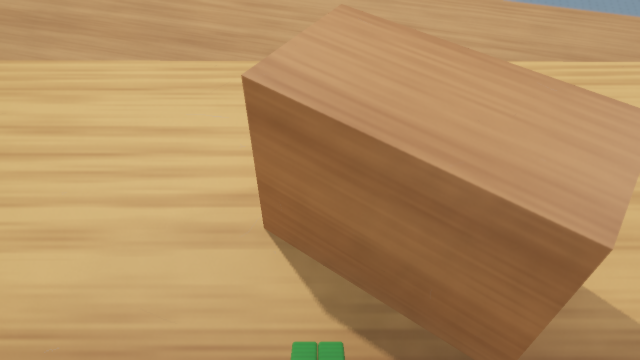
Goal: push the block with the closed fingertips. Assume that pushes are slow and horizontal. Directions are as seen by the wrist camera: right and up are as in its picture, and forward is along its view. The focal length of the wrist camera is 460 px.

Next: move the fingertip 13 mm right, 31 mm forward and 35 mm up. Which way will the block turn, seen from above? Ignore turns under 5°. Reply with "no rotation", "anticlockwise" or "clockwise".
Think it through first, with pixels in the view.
The push goes from (317, 352) to (353, 228).
In the view, it goes mostly up.
The center of mass is at (418, 183). Projected to the push's height, it's at (407, 229).
The push's line passes left of the center of mass.
Pushing up, left of the center of mass, turns it clockwise.
Answer: clockwise
